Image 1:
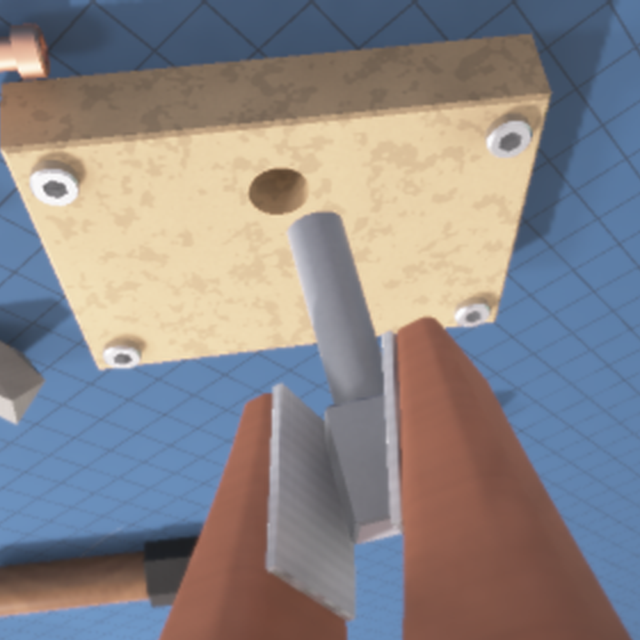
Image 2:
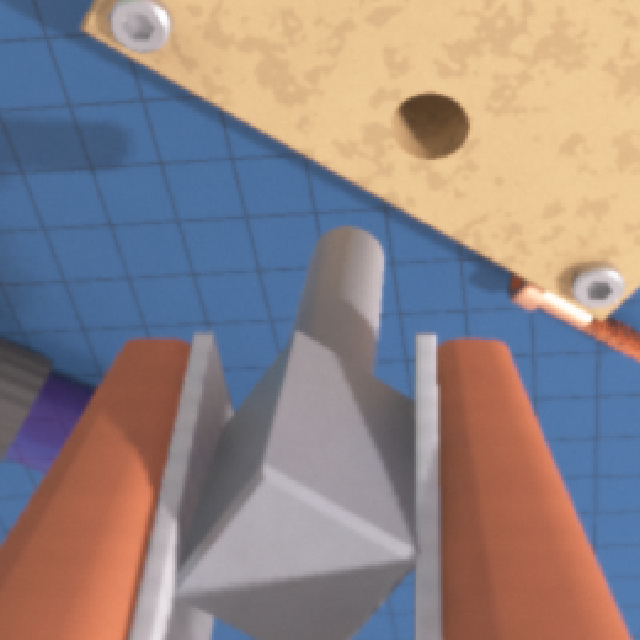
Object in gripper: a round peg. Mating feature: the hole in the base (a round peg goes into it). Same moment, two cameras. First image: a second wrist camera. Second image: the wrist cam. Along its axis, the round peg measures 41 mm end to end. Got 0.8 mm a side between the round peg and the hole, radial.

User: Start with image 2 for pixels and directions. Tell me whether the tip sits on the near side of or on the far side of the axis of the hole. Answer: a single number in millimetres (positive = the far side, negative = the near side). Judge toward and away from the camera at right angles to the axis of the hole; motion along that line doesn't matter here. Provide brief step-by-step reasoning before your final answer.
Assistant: Image 2: tip at [347, 259], hole at [430, 126]
Image 1: tip at [315, 228], hole at [279, 192]
Let g be the gap along the axis, d the offset away from image 2's camera, and s the offset to the right in image 2
s ≈ -7.8 mm
In image 2 it looks 14.0 mm out along the axis: 0.52 g + 0.85 d + 0.06 s = 14.0
In image 1 it looks 5.0 mm out along the axis: 0.71 g - 0.63 d + 0.32 s = 5.0
Solving: g = 16.6 mm, d = 6.8 mm
So: +6.8

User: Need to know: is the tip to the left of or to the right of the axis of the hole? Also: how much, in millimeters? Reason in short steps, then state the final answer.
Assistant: Tip at [347, 259], hole at [430, 126]
Gap along the axis ≈ 16.7 mm
Pushed straight in, it lands at [360, 169]
Its miss has a component of 65.7 px left
Scale that way ≈ 8.45 px/mm
Offset = 65.7 / 8.45 = 7.8 mm
So: Left, 7.8 mm

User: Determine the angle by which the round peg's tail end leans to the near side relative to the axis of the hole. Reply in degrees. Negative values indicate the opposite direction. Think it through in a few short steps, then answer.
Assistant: Tip at [347, 259]
30 mm back along its center line: [314, 452]
If it were straight, that would be at [310, 521]
The difference has a component of 59.6 px to the near side
At about 8.72 px/mm, that's 59.6 / 8.72 = 6.8 mm
Its tail end leans asin(6.8 / 30) = 13° that way, so its tip points to the far side
So: +13

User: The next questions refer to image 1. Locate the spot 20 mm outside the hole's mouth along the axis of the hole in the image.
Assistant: [296, 299]

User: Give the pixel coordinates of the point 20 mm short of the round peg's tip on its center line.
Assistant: [354, 367]

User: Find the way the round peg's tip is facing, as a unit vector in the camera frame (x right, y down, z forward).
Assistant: [-0.26, -0.95, 0.20]

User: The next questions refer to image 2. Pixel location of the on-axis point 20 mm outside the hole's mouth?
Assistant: [427, 234]

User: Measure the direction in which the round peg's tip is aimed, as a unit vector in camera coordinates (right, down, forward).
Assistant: [0.01, -0.31, 0.95]

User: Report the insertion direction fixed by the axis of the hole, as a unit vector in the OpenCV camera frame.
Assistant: [0.03, -0.51, 0.86]

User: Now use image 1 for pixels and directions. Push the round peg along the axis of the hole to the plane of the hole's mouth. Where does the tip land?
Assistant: [298, 136]

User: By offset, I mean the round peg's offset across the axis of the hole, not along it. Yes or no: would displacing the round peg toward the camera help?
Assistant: No

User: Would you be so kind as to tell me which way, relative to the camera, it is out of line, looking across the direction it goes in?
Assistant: Toward the camera

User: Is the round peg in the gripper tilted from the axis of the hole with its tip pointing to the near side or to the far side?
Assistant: Near side

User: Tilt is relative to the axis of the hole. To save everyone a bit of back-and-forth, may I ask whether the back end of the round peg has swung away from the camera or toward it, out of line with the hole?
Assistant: Away
